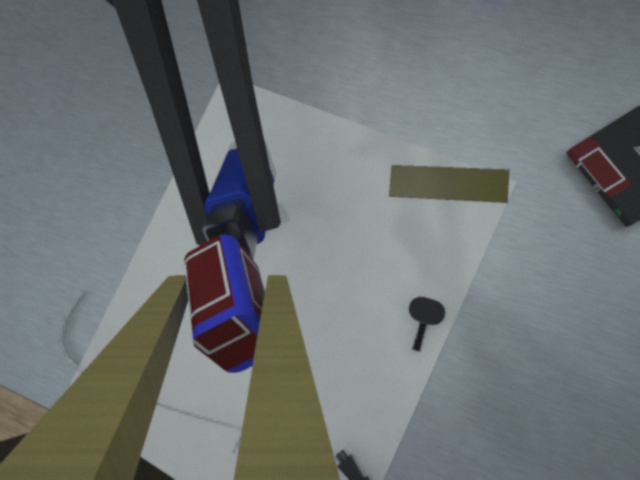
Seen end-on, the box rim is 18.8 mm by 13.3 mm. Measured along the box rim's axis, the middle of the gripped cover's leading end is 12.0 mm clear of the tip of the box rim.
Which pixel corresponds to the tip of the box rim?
(228,244)
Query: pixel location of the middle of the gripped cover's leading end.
(222,264)
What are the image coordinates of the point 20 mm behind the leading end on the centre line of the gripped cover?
(231,309)
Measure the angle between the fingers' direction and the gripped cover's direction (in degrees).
19
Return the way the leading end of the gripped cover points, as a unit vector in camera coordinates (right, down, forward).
[-0.28, -0.64, 0.71]
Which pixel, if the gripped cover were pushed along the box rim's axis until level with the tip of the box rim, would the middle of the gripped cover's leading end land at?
(228,245)
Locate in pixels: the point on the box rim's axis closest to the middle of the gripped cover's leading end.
(223,264)
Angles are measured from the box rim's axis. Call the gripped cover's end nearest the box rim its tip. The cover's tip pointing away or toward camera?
toward
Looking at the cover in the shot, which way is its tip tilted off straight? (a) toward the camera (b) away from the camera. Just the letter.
a
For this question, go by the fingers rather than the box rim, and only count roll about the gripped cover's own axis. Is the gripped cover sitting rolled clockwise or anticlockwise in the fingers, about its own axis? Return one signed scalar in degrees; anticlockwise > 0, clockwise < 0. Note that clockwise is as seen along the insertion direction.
23
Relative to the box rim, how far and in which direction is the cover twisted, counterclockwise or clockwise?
It's twisted 9° counterclockwise.
